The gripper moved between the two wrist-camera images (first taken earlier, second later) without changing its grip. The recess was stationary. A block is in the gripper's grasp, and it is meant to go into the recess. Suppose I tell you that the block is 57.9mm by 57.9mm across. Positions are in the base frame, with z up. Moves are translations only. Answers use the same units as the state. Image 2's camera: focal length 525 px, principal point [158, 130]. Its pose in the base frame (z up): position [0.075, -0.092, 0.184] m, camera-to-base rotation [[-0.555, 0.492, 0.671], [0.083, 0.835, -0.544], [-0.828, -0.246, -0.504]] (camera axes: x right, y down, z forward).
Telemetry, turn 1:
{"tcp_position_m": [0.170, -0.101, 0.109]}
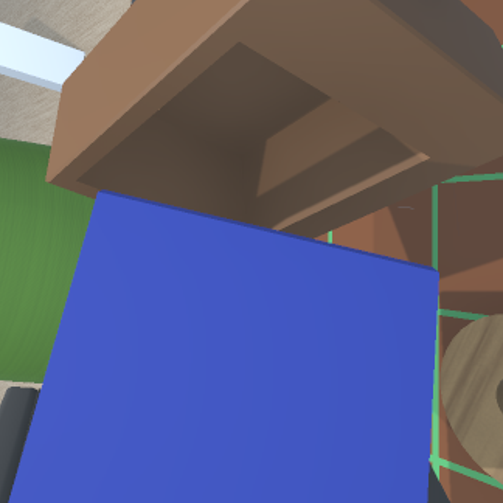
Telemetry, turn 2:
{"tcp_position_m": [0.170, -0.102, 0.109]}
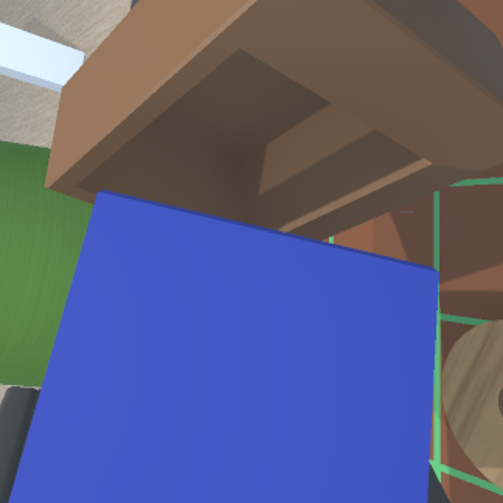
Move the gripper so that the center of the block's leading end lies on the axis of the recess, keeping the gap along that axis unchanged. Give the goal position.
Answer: [0.166, -0.102, 0.109]
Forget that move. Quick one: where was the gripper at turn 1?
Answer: [0.170, -0.101, 0.109]
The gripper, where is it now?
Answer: [0.170, -0.102, 0.109]
